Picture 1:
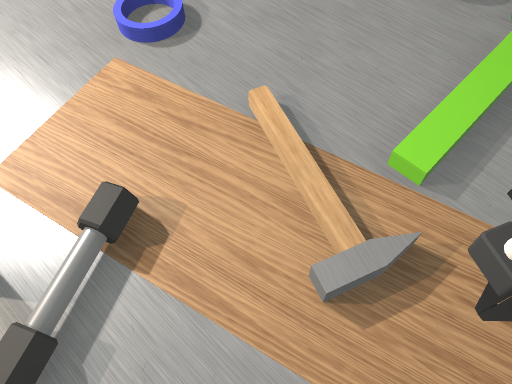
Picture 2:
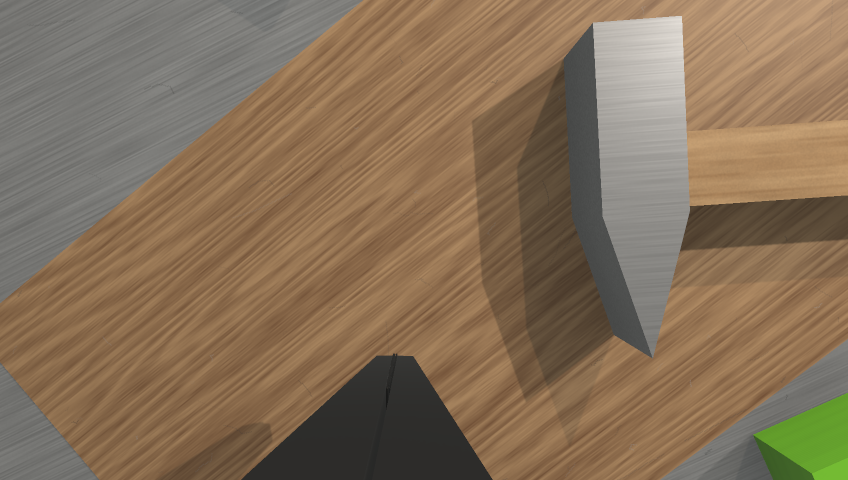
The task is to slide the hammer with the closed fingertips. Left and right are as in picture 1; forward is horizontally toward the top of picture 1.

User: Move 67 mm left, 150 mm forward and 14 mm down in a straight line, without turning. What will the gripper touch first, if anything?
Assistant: Nothing
